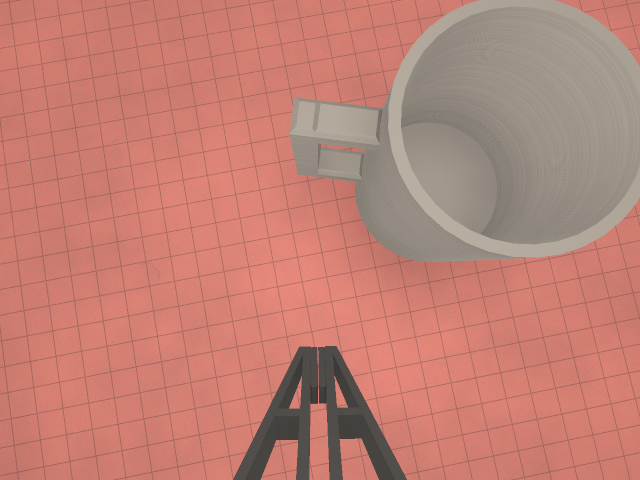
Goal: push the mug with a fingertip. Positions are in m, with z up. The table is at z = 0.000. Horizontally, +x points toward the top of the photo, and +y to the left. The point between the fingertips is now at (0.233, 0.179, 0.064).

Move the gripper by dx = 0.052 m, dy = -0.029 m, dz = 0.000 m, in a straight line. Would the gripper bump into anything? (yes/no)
yes

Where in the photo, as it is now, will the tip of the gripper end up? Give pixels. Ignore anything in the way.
(410, 184)

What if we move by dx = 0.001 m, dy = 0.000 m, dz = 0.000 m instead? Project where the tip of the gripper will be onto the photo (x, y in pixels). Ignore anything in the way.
(317, 352)

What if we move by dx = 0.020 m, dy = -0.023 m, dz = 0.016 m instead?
(407, 292)
